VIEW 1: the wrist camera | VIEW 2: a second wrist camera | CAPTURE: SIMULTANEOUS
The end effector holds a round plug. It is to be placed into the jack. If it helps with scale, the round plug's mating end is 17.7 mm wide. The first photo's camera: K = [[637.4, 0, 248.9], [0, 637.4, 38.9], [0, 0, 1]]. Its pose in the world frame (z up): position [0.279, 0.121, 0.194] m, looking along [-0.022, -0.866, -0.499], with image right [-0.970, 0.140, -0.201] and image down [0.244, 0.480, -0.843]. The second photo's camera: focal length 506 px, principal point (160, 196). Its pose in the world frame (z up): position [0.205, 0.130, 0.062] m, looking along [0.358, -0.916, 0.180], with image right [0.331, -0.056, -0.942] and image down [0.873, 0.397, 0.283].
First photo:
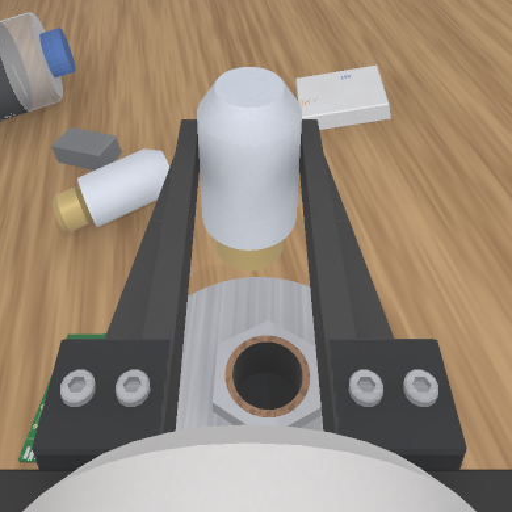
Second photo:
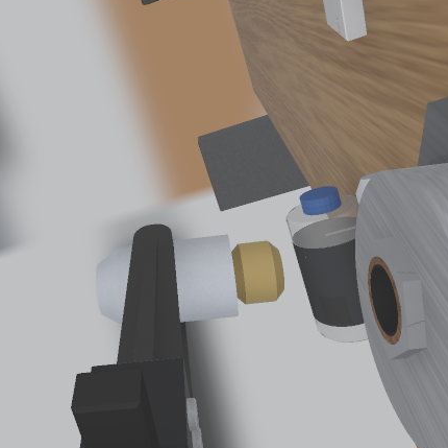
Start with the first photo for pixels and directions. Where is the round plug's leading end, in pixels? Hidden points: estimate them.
(249, 250)
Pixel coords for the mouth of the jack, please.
(267, 374)
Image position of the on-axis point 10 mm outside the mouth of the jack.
(268, 350)
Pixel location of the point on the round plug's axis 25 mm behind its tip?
(249, 180)
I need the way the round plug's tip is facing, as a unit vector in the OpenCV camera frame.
[0.00, 0.86, 0.52]
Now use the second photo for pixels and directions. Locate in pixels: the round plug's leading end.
(280, 269)
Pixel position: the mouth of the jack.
(383, 299)
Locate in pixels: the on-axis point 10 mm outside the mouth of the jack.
(342, 303)
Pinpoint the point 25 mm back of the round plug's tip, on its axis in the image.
(195, 278)
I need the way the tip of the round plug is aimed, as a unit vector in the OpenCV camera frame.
[0.99, -0.12, -0.07]
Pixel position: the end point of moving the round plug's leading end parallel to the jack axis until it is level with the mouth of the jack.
(354, 261)
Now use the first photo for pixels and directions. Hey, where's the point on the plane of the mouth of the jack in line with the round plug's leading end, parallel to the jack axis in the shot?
(249, 302)
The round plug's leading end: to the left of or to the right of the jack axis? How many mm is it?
5.1 mm left
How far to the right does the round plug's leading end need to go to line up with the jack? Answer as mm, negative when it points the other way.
5.1
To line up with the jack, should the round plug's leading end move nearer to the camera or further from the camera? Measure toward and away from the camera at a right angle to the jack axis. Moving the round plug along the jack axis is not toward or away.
Nearer
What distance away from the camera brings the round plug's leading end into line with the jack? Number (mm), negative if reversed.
-20.9
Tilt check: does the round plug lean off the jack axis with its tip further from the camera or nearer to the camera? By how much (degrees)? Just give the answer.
0°
